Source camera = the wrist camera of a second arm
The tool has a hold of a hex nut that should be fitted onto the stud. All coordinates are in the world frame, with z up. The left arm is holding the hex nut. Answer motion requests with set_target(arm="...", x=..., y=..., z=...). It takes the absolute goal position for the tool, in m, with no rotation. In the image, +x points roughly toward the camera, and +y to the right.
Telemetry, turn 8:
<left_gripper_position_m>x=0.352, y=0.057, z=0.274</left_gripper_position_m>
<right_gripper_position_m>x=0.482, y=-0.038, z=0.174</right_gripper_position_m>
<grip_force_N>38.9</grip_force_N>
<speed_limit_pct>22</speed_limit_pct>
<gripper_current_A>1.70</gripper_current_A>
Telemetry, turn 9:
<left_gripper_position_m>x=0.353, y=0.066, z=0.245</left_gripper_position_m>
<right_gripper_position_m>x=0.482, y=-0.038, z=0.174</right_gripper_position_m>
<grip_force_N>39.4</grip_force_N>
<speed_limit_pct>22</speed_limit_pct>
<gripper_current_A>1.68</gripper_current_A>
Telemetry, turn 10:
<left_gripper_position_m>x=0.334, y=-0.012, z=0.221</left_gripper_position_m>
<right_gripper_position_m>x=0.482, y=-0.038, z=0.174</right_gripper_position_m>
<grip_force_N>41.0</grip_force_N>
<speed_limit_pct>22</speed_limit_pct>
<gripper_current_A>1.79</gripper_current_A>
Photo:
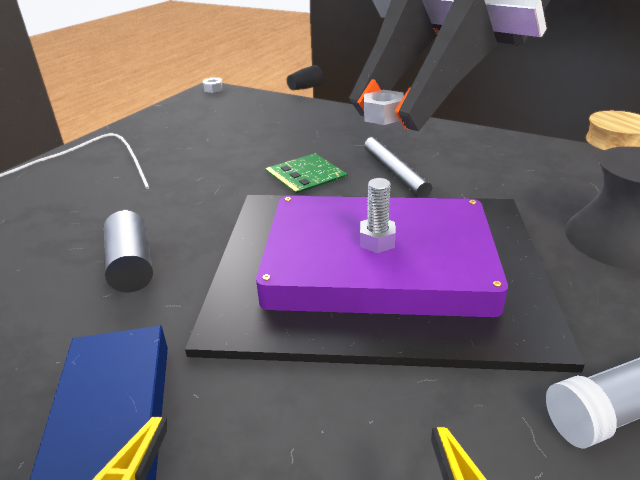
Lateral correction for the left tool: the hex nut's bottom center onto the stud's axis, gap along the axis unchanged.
set_target(arm="left", x=0.340, y=-0.013, z=0.221)

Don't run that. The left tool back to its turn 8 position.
set_target(arm="left", x=0.352, y=0.057, z=0.274)

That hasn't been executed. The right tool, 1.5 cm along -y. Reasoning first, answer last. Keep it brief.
Now at x=0.482, y=-0.038, z=0.174
Move by x=0.000, y=-0.015, z=0.000
x: 0.482 + 0.000 = 0.482
y: -0.038 - 0.015 = -0.053
z: 0.174 + 0.000 = 0.174
Answer: set_target(arm="right", x=0.482, y=-0.053, z=0.174)
